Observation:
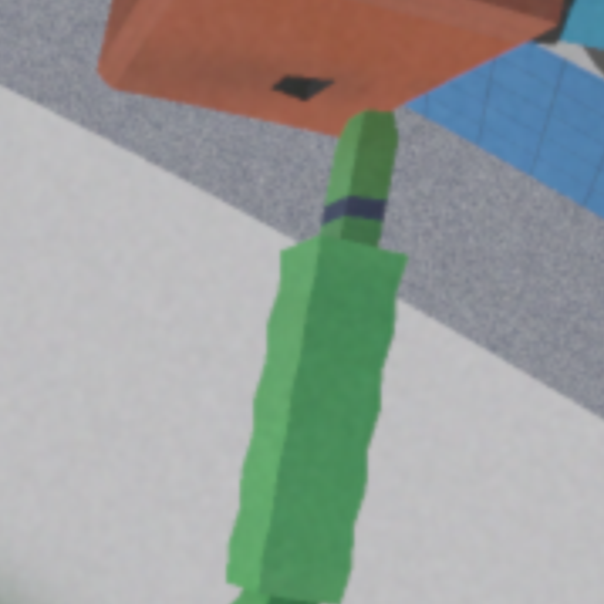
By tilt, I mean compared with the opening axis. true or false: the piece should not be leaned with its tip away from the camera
true
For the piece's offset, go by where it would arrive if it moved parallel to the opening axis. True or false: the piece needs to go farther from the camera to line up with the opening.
True
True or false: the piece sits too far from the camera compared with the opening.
False
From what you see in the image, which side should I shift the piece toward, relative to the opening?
The left
